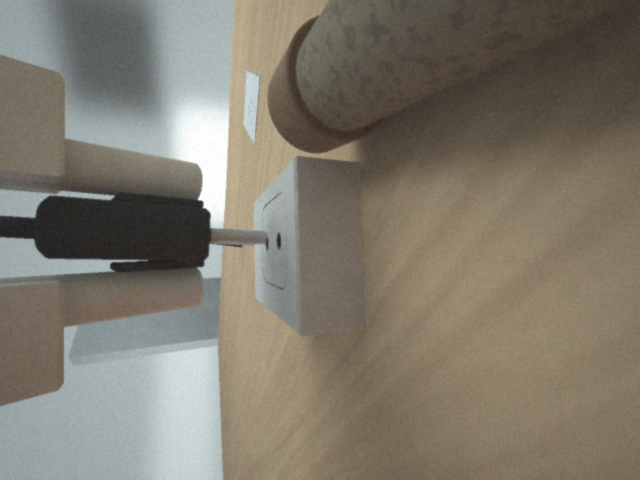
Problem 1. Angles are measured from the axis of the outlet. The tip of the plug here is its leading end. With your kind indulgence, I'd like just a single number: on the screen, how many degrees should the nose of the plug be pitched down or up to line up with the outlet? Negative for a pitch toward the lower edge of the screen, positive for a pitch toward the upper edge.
+3°
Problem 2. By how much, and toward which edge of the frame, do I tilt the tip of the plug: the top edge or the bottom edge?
3° toward the top edge
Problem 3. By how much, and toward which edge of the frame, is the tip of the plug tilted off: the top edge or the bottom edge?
3° toward the bottom edge
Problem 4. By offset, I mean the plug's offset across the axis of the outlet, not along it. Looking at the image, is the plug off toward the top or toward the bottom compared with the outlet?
It's off toward the top of the image.
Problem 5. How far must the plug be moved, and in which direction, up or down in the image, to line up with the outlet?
1.4 mm down
